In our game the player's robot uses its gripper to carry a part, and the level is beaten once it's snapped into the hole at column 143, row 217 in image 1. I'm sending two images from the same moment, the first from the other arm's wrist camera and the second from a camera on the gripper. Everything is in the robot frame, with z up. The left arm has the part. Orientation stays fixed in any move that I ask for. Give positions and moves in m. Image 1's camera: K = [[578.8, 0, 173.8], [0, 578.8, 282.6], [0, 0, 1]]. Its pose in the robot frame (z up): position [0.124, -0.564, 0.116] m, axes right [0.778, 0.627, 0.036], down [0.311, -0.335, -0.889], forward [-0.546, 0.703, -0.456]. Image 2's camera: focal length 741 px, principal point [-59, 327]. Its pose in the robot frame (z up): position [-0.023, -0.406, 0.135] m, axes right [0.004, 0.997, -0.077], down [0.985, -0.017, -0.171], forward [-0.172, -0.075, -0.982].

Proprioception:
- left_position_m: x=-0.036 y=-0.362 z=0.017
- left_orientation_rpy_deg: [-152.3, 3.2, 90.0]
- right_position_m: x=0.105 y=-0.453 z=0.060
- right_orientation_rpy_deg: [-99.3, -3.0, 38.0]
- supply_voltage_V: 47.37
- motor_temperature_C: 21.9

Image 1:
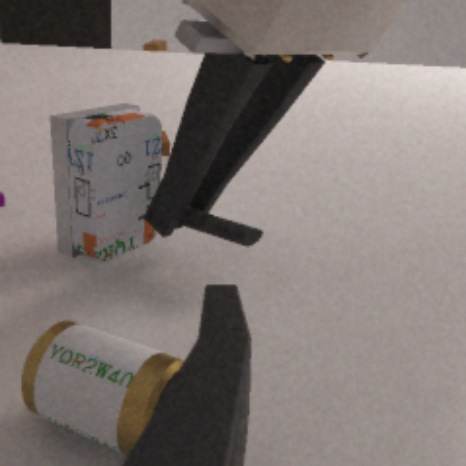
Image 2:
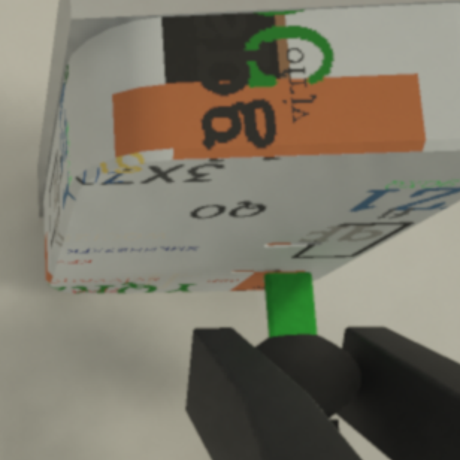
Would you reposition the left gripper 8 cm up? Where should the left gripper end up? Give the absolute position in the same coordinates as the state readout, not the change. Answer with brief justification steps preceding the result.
Now at x=-0.036 y=-0.362 z=0.017
Move by x=0.000 y=0.000 z=0.080
x: -0.036 + 0.000 = -0.036
y: -0.362 + 0.000 = -0.362
z: 0.017 + 0.080 = 0.097
So: x=-0.036 y=-0.362 z=0.097
